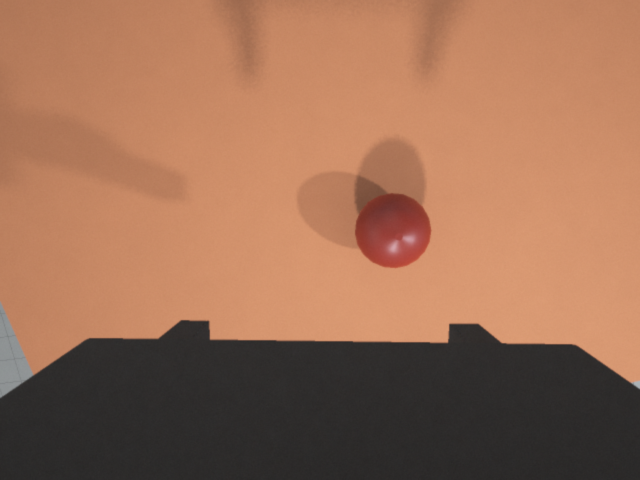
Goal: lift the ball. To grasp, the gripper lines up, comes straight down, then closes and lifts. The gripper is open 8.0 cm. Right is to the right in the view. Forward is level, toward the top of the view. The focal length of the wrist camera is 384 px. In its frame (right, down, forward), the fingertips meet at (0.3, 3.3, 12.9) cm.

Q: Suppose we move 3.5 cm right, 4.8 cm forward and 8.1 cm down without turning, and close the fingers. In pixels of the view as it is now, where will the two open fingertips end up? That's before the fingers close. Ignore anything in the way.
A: (320, 185) and (474, 186)

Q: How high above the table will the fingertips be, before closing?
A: 2.3 cm

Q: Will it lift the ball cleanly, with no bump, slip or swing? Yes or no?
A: No
